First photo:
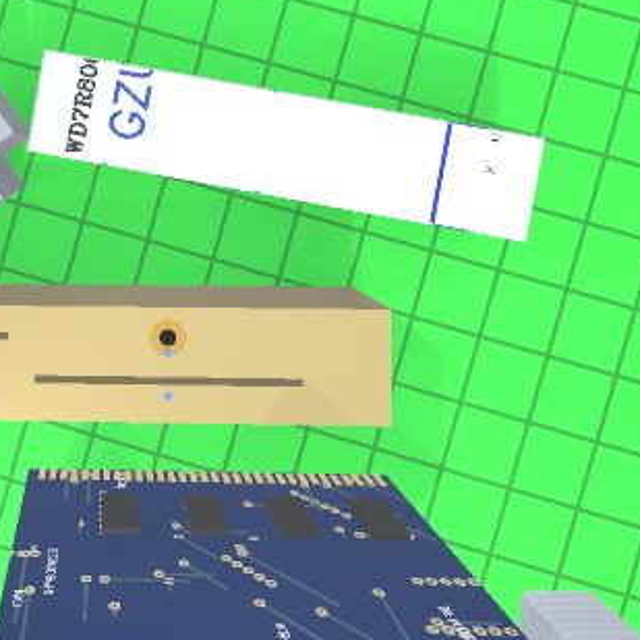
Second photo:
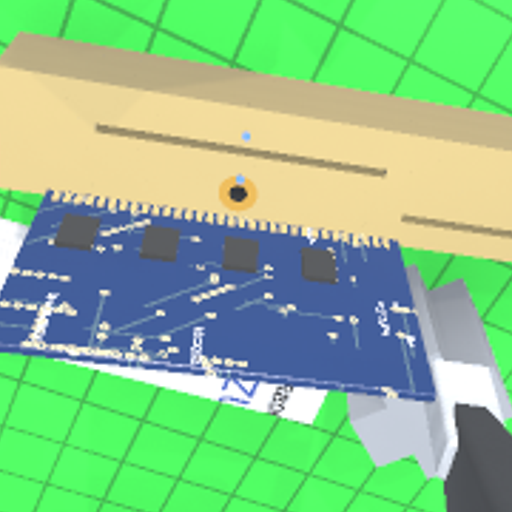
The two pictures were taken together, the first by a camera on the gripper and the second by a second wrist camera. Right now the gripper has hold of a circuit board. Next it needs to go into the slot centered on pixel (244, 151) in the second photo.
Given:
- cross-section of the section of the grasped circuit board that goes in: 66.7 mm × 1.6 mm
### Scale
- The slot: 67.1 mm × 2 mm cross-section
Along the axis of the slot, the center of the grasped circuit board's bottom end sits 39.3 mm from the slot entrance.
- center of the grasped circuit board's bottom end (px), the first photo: (205, 475)
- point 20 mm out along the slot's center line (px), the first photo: (177, 415)
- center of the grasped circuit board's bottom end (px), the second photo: (227, 218)
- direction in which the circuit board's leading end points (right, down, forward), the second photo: [-0.06, -0.58, 0.81]
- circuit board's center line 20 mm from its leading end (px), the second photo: (223, 273)
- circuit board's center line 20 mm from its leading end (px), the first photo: (226, 541)
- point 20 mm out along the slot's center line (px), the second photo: (242, 190)
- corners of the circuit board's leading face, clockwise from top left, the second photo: (54, 189), (391, 239), (390, 246), (54, 197)
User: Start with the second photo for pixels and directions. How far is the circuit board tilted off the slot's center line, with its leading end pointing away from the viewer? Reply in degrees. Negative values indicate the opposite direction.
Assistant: 0
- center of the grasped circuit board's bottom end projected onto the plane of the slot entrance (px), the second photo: (234, 137)
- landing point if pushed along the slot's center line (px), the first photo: (179, 393)
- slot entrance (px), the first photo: (167, 381)
